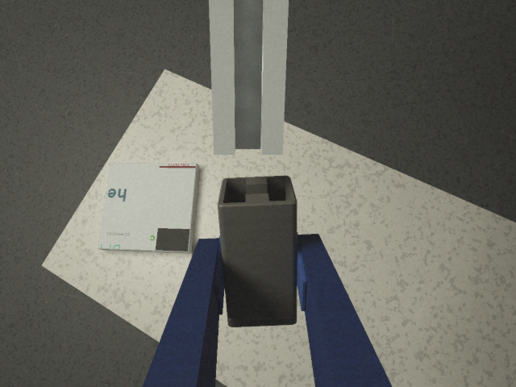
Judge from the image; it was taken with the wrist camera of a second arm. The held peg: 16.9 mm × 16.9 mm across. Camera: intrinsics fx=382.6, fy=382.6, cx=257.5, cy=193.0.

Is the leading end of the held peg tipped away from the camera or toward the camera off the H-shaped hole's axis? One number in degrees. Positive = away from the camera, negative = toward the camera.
-0.7

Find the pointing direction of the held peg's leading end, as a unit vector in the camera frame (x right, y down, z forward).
[-0.01, 0.93, 0.37]

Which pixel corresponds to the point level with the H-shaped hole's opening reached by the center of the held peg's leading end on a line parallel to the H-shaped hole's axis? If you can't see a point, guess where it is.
[249, 187]

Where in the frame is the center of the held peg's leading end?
[247, 145]

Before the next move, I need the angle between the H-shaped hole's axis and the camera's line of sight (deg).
68.0°

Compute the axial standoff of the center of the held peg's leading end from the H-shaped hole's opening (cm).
1.20 cm

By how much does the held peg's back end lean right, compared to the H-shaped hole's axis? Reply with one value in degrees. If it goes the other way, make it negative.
+2.9

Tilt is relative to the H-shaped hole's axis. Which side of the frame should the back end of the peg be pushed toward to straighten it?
Left

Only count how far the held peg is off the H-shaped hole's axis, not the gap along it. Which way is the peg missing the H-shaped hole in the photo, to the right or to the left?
It's missing it to the left.

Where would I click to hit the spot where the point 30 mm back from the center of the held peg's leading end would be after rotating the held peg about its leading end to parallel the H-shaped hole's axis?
[241, 22]

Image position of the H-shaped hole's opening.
[256, 188]

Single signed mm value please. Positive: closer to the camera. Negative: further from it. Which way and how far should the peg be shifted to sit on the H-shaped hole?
1.2

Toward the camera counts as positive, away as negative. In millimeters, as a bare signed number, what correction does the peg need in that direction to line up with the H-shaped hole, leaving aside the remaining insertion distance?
1.2

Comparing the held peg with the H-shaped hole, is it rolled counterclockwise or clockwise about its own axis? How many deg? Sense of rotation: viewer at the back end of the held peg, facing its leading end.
counterclockwise, 1.3°
